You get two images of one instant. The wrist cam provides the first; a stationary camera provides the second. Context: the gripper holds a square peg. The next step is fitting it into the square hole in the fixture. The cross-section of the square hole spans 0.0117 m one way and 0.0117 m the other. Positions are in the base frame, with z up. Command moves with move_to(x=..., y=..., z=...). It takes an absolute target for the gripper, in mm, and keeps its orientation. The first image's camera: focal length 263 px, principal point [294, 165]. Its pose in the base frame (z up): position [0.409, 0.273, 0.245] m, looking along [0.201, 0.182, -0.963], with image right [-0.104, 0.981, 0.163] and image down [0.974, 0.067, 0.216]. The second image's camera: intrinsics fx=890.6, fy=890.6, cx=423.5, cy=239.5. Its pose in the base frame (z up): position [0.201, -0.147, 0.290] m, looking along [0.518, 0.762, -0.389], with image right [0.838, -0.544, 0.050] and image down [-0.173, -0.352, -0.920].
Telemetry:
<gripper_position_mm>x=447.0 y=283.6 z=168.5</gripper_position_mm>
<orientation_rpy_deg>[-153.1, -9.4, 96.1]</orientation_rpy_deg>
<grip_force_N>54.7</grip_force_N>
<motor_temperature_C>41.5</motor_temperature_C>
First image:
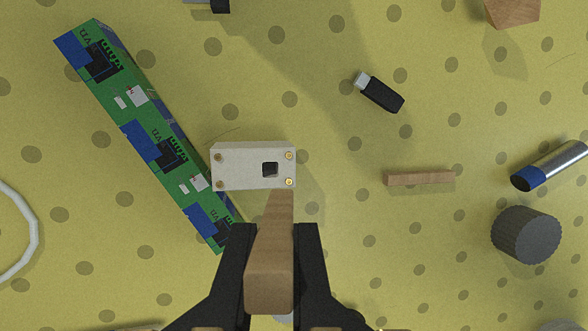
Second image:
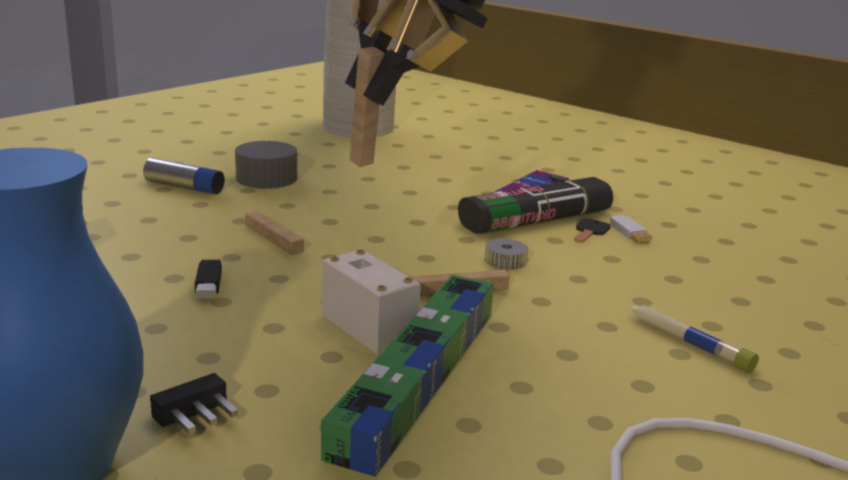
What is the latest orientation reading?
[-153.1, -9.4, 96.1]
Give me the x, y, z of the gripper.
x=447.0 y=283.6 z=168.5
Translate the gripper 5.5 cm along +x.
move_to(x=502.0, y=283.6, z=168.5)
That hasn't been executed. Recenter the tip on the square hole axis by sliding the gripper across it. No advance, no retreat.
move_to(x=447.9, y=283.2, z=168.5)
